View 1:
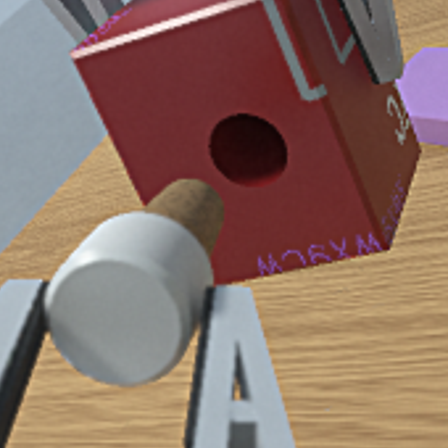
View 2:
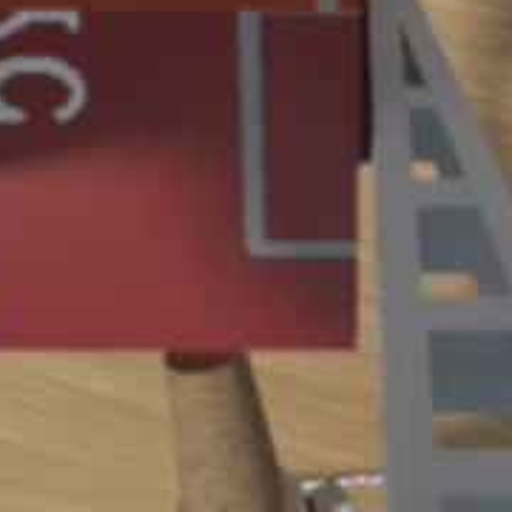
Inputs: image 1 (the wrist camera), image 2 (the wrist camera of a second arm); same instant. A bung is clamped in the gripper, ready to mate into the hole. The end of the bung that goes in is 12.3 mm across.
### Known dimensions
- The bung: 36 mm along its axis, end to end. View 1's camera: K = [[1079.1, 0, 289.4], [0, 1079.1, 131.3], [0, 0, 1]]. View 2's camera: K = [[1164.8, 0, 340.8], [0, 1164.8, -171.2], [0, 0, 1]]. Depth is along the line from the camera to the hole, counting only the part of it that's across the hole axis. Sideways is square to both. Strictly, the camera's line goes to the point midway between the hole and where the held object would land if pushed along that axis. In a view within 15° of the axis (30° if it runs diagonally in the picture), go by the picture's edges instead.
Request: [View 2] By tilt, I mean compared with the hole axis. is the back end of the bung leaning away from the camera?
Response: no
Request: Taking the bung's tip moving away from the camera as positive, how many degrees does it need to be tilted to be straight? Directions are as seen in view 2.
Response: -8°
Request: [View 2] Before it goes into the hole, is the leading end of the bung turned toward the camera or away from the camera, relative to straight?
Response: away
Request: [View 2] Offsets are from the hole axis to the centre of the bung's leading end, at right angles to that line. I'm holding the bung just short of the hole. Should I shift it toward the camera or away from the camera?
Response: I should shift it away from the camera.
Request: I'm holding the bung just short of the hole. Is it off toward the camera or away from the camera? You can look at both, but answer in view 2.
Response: It's off toward the camera.
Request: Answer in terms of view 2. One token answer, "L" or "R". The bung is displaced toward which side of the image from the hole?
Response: L
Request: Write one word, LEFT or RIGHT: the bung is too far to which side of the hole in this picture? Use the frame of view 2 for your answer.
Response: LEFT
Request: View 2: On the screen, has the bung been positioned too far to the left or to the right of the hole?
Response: It has been positioned too far to the left.
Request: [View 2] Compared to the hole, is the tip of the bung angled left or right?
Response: Left.
